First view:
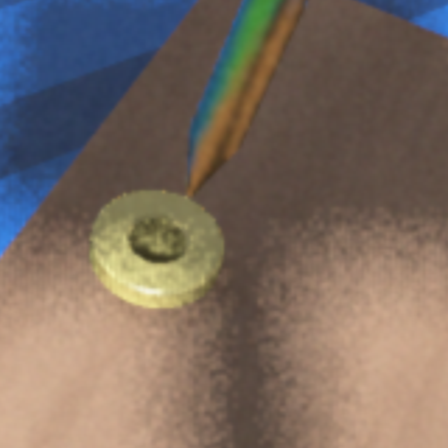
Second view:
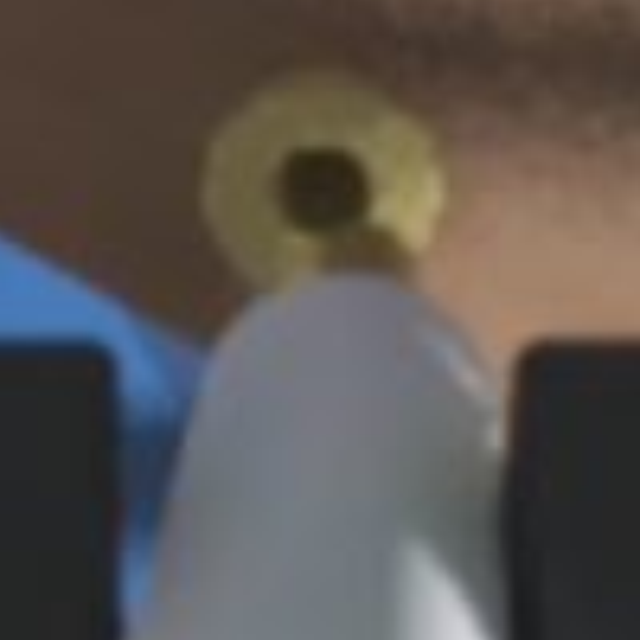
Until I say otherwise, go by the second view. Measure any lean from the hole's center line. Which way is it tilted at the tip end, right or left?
right
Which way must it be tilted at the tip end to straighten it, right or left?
left
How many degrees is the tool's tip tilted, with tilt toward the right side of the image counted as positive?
4°
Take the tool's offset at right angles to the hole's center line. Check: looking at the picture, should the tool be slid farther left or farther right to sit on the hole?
Farther left
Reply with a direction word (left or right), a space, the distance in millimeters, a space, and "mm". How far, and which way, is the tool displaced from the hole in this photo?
right 2.6 mm
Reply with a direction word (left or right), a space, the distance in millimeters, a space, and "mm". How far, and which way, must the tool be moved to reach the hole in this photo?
left 2.6 mm
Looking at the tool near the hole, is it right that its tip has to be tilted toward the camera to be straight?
Yes
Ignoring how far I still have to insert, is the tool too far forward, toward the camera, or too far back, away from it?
It's too far forward.
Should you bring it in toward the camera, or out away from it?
Out away from it
